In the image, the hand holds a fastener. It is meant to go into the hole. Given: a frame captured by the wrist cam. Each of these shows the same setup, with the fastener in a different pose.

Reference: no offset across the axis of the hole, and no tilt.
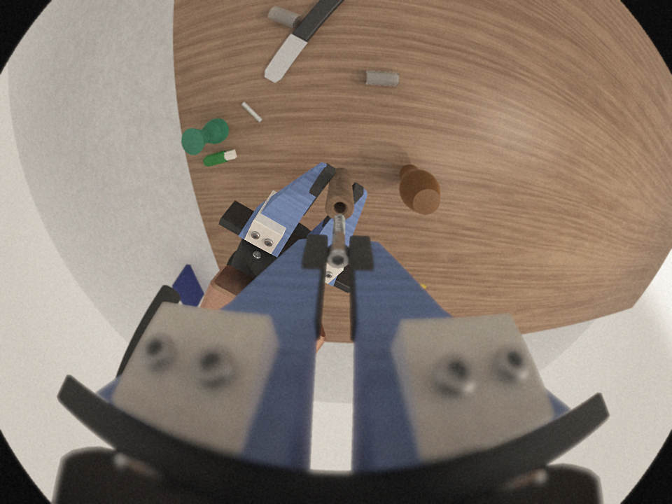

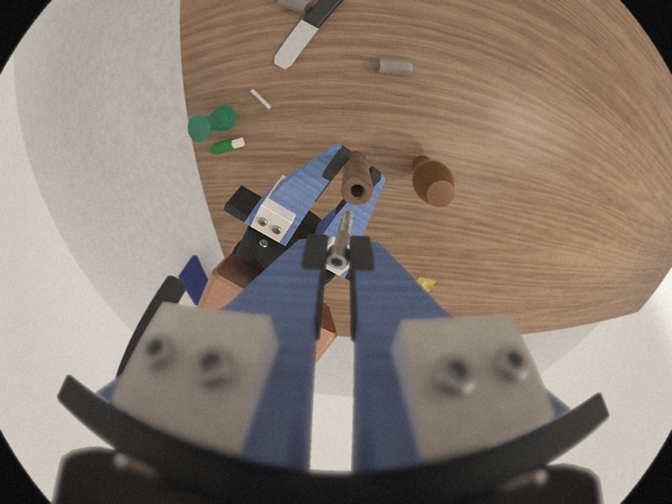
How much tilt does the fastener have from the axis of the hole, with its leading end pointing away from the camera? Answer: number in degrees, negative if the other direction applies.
-5
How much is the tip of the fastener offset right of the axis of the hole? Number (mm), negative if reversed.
-3.1

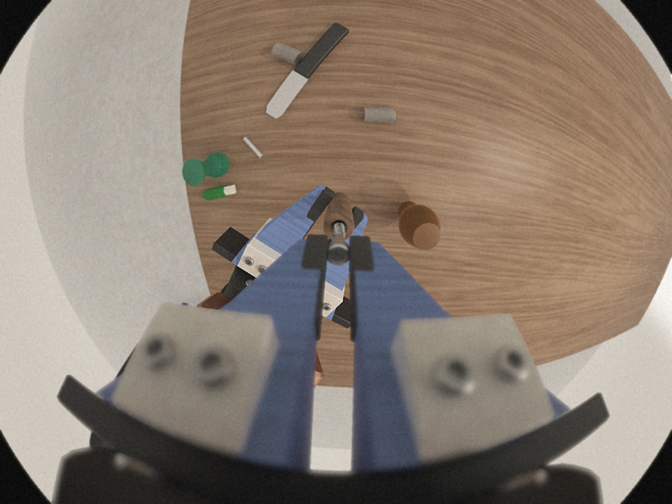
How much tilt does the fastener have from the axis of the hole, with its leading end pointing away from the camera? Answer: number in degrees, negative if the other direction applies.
0
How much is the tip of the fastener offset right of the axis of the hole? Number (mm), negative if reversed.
0.1

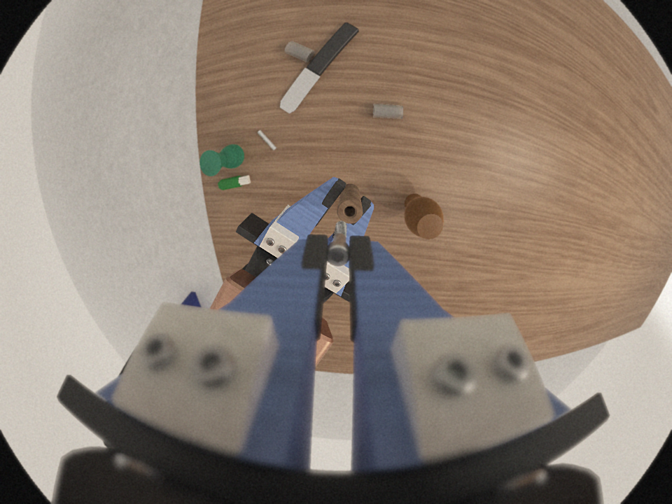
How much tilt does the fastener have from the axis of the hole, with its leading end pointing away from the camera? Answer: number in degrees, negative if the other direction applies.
0
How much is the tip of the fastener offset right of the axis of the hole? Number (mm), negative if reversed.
-2.9

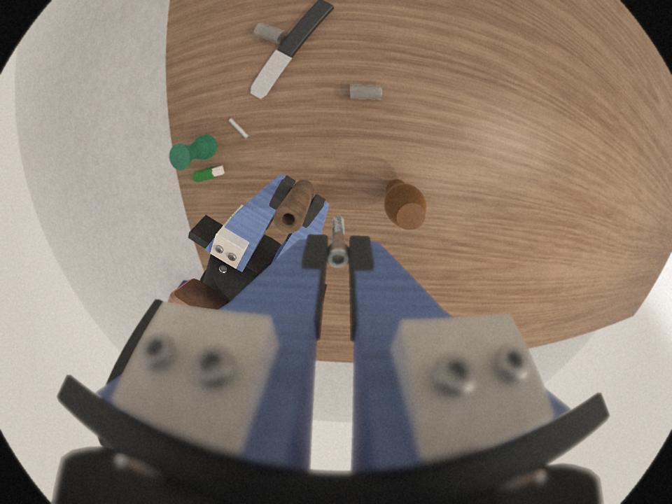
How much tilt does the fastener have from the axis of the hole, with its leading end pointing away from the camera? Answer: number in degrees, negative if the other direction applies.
-2
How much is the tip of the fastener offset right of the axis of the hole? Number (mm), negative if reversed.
17.1

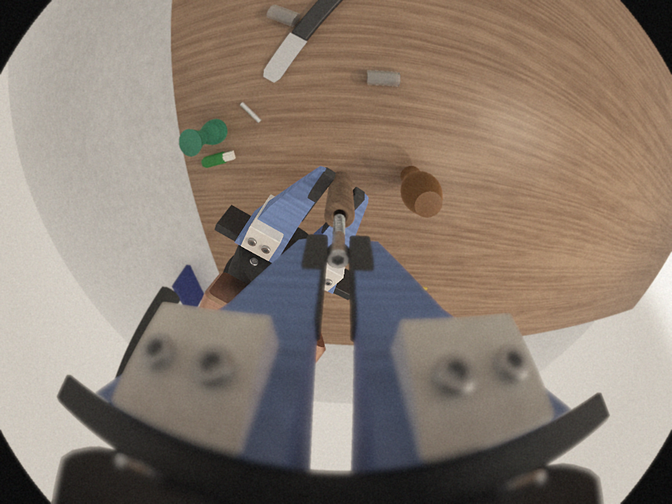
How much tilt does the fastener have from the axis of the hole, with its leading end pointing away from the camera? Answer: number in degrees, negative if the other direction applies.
0
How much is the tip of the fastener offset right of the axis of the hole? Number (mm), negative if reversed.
0.0

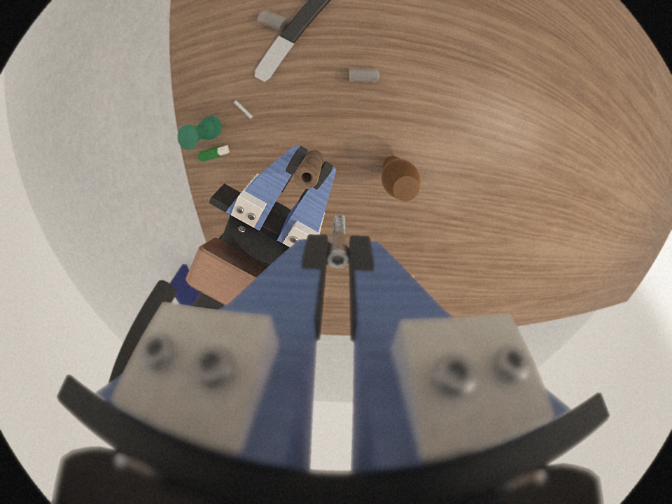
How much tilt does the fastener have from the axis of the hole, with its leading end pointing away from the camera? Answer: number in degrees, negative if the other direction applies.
0
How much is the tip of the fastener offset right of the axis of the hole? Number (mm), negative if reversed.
15.6

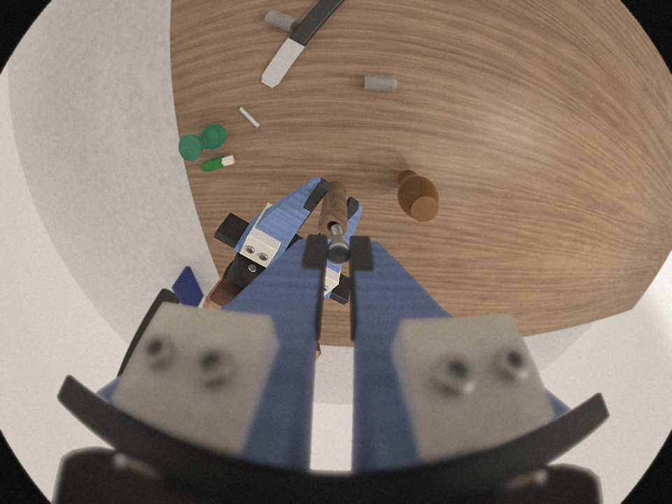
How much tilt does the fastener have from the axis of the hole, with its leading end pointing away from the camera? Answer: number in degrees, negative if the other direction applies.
14
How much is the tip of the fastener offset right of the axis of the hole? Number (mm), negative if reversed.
1.2
